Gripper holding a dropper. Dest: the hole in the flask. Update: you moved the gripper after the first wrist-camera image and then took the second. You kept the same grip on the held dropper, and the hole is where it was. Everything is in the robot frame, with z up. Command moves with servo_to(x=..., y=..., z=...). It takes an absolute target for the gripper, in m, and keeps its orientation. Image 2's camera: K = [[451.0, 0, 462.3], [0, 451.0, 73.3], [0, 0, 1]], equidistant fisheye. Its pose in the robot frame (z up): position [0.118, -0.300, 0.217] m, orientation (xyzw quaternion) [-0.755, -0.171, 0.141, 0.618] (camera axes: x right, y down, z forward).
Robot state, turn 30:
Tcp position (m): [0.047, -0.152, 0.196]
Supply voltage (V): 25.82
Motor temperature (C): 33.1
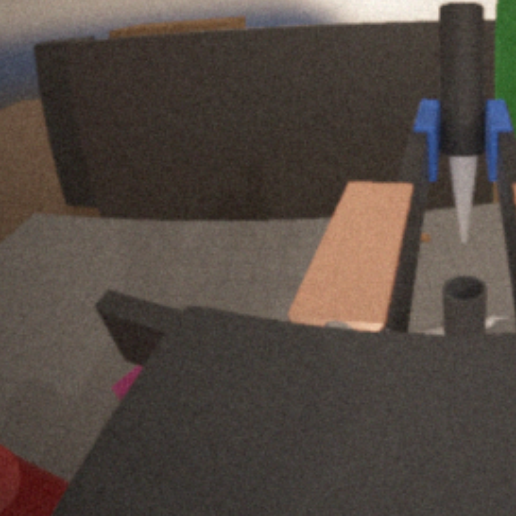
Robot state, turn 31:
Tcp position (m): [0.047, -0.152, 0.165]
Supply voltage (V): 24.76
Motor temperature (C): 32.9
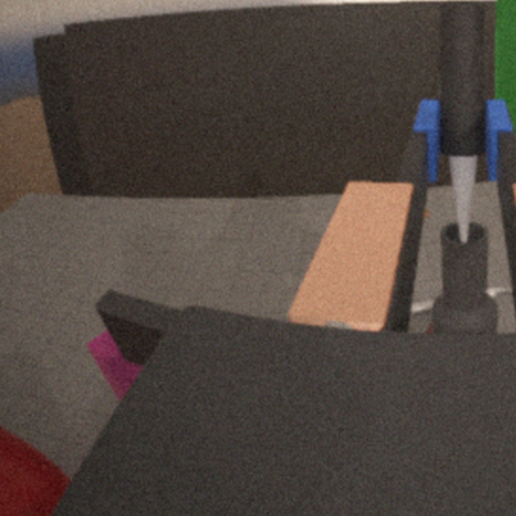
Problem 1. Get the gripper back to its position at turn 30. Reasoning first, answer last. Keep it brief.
Now at [0.047, -0.152, 0.165]
Move by [0.000, 0.000, 0.031]
x: 0.047 + 0.000 = 0.047
y: -0.152 + 0.000 = -0.152
z: 0.165 + 0.031 = 0.196
Answer: servo_to(x=0.047, y=-0.152, z=0.196)
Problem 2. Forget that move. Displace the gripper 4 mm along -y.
servo_to(x=0.047, y=-0.156, z=0.165)
